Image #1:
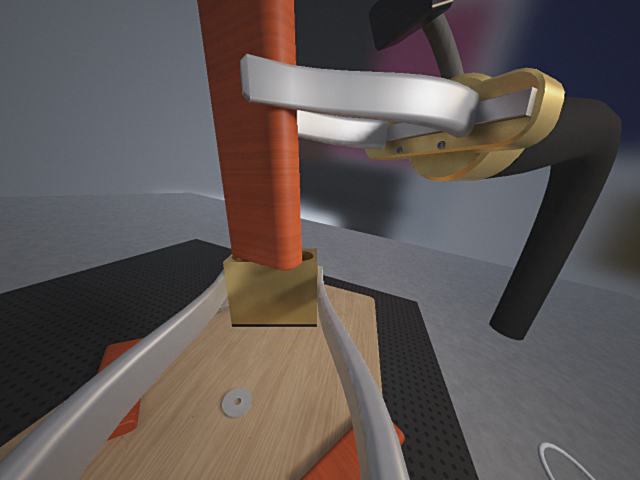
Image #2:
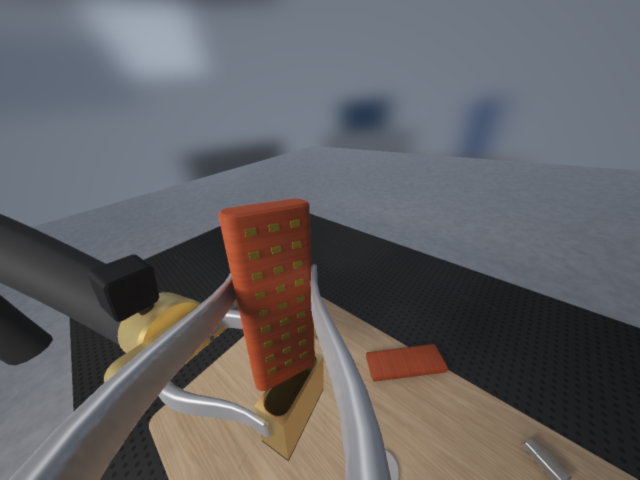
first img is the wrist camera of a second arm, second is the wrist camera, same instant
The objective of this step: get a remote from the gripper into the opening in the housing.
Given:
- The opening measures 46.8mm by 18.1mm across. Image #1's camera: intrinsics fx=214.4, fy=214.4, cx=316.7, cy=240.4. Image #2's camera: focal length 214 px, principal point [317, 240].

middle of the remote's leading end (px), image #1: [265, 259]
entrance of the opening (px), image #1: [274, 254]
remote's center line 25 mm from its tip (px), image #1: [261, 215]
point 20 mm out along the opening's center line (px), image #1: [271, 222]
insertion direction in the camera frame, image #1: [0.00, 0.96, 0.29]
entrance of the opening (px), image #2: [292, 378]
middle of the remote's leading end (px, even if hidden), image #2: [285, 369]
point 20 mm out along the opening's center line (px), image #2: [290, 359]
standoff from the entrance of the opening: 0.3 mm
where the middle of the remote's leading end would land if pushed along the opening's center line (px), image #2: [286, 369]
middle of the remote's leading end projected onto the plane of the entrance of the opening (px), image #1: [265, 259]
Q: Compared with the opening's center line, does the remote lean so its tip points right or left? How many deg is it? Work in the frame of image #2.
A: 0.4 degrees right
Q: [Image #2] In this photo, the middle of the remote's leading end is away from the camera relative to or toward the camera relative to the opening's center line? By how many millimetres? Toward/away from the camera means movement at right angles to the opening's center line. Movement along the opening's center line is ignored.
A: 7.5 mm away
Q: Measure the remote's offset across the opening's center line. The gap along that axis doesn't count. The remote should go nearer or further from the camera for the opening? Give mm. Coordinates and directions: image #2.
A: Nearer, 7.5 mm.
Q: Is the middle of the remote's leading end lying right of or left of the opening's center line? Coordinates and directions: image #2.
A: left
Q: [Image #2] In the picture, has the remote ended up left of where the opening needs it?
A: Yes
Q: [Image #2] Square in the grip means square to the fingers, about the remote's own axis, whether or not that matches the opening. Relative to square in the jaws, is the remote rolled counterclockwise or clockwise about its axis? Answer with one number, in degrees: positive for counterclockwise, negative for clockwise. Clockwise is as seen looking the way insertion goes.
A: 30.2
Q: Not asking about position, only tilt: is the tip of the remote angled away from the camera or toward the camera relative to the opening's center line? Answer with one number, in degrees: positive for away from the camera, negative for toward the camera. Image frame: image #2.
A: -0.9
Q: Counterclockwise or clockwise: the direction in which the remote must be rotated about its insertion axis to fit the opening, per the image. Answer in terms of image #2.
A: counterclockwise
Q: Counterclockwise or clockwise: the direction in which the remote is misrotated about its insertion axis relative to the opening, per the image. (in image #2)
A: clockwise
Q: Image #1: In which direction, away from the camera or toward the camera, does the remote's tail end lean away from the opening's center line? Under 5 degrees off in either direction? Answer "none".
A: none
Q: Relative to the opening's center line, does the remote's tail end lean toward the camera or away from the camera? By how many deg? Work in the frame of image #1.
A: 0.7 degrees toward
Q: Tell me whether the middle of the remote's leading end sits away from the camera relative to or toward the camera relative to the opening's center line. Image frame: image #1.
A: toward
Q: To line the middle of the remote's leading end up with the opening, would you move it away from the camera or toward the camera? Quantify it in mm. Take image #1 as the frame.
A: 6.8 mm away
